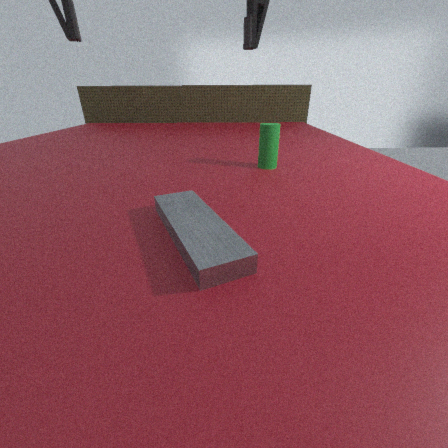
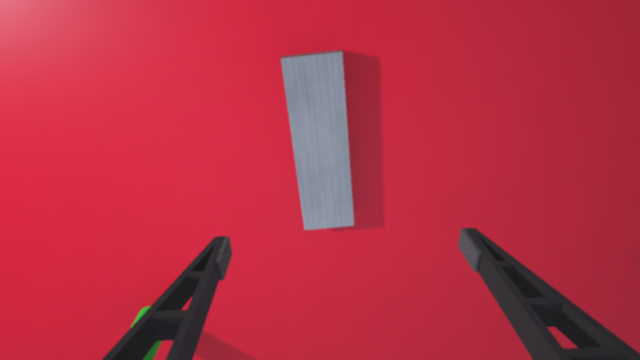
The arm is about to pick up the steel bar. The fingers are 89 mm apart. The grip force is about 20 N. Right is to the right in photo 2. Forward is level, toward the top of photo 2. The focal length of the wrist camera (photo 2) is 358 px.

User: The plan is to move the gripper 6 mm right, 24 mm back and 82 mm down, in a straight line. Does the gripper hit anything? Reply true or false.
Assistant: false

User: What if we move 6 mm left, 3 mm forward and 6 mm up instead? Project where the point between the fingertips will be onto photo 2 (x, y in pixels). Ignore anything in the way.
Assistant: [331, 244]
